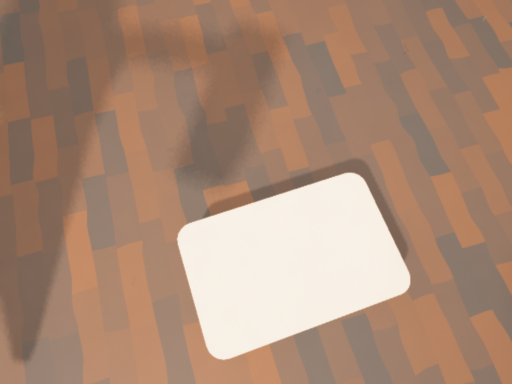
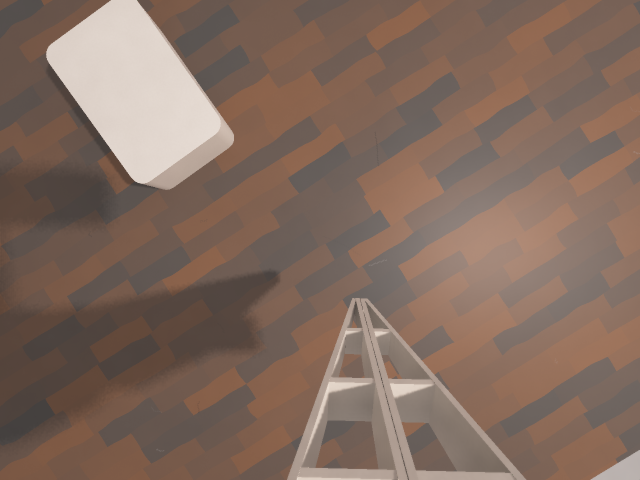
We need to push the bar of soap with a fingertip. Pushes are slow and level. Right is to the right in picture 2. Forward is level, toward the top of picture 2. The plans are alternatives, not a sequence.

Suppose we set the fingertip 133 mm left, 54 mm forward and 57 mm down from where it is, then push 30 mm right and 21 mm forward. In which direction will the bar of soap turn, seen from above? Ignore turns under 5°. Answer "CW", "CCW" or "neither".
CCW

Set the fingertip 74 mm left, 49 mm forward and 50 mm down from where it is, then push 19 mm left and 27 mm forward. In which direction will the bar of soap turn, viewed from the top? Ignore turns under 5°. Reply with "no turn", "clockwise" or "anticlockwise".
no turn

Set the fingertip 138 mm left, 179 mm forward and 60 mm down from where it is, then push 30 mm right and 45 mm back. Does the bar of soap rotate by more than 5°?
Yes.

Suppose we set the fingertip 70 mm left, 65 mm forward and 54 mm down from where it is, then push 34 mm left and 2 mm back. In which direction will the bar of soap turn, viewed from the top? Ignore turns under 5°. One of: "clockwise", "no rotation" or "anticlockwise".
clockwise

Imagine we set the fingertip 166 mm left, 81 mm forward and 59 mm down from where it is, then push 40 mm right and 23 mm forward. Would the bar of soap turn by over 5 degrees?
Yes.

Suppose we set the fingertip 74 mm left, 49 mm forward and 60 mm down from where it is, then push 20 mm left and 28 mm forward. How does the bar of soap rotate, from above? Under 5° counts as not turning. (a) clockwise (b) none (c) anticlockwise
b

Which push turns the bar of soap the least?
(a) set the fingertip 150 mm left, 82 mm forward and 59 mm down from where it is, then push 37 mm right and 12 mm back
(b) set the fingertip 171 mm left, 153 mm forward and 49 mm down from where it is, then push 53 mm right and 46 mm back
(b)

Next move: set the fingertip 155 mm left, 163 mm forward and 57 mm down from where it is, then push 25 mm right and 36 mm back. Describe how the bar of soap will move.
It slides along with almost no turn.

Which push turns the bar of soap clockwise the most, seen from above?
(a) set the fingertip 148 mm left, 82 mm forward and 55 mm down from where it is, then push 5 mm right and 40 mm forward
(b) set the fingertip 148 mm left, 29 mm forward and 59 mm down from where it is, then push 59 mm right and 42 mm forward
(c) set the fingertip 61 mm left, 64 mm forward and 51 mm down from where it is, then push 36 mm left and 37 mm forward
(a)
